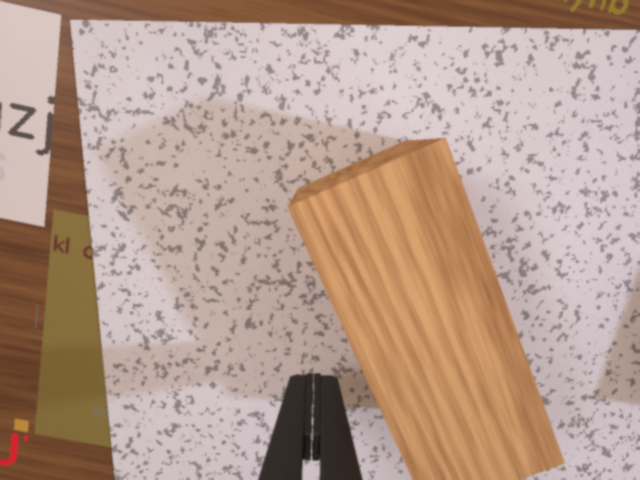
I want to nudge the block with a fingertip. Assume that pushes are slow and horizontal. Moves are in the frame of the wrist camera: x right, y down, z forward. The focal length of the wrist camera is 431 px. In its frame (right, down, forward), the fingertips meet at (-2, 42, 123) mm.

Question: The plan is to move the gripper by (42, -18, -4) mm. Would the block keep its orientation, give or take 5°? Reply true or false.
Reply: false

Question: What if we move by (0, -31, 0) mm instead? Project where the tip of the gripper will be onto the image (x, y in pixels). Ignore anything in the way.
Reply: (313, 276)
